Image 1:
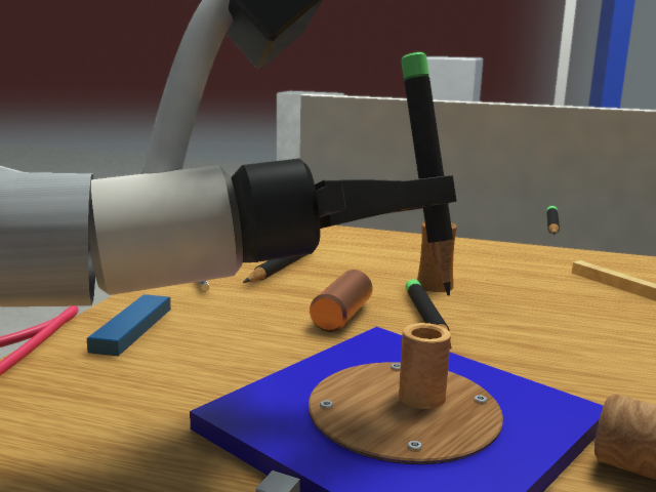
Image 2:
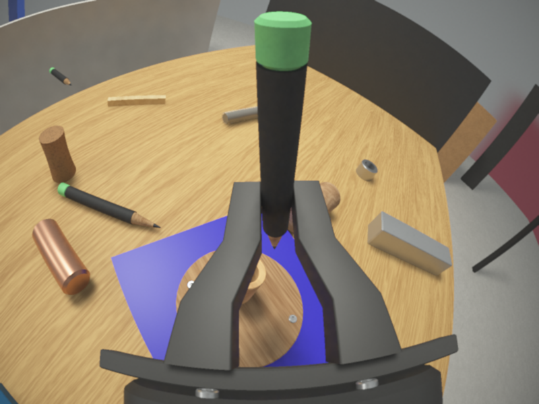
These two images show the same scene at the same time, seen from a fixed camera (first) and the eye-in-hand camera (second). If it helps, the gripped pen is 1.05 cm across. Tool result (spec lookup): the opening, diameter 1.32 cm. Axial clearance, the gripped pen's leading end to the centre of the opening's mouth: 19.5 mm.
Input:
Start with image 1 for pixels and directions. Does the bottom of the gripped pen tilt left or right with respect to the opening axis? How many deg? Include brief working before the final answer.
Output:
Bottom at [448, 295]
50 mm back along its center line: [431, 176]
If it were straight, that would be at [458, 176]
The difference has a component of 27.1 px left
At about 2.51 px/mm, that's 27.1 / 2.51 = 10.8 mm
Its top leans asin(10.8 / 50) = 12° that way, so its bottom points right
So: 12° right
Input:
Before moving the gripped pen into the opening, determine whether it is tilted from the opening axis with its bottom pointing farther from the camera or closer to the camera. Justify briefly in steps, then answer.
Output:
If it were straight, the gripped pen would be seen about 70° from end-on
It's seen about 84° from end-on
Its top leans 84 - 70 = 14° farther from the camera, so its bottom points closer to the camera
So: closer
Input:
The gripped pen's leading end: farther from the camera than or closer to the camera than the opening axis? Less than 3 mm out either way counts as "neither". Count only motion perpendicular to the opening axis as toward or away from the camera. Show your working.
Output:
Image 1: bottom at [448, 295], opening at [426, 331]
Image 2: bottom at [274, 248], opening at [247, 270]
Let g be the gap along the axis, d the offset away from image 1's camera, and s the offset to the right in image 1
s ≈ 8.0 mm
In image 1 it looks 15.7 mm out along the axis: 0.92 g + 0.39 d - 0.01 s = 15.7
In image 2 it looks 5.6 mm across the axis (right is positive): -1.0 d - 0.03 s = 5.6
Solving: g = 19.6 mm, d = -5.8 mm
So: closer
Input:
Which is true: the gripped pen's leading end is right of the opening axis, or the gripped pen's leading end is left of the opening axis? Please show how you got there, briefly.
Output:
Bottom at [448, 295], opening at [426, 331]
Gap along the axis ≈ 19.5 mm
Pushed straight in, it lands at [445, 339]
Its miss has a component of 19.1 px right
Scale that way ≈ 2.37 px/mm
Offset = 19.1 / 2.37 = 8.1 mm
So: right
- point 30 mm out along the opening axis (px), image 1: [431, 265]
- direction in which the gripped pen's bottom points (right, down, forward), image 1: [0.15, 0.99, 0.01]
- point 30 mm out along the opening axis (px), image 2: [263, 244]
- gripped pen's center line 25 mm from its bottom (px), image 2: [275, 223]
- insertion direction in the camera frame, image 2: [-0.30, 0.62, 0.73]
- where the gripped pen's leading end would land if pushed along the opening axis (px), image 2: [263, 264]
